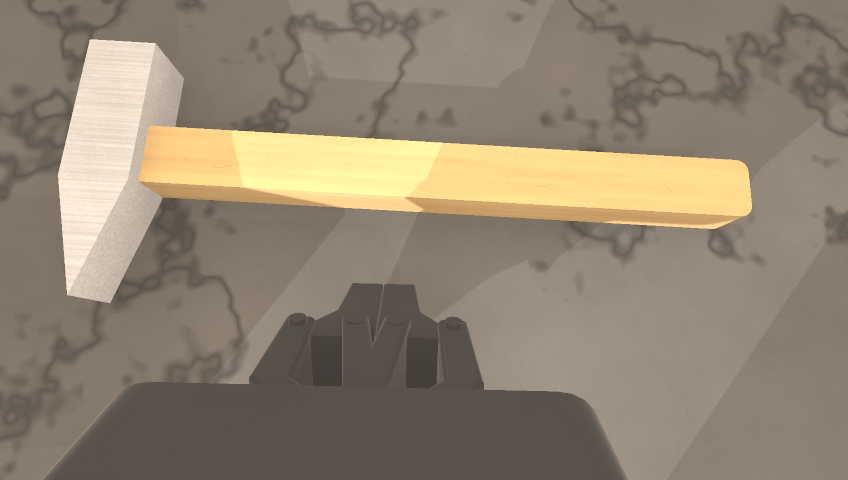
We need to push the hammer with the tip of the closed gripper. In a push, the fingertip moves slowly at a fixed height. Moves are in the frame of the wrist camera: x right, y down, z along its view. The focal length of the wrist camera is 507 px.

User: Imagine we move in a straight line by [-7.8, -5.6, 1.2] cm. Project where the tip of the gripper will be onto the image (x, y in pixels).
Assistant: [156, 145]

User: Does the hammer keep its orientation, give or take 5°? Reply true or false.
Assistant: false
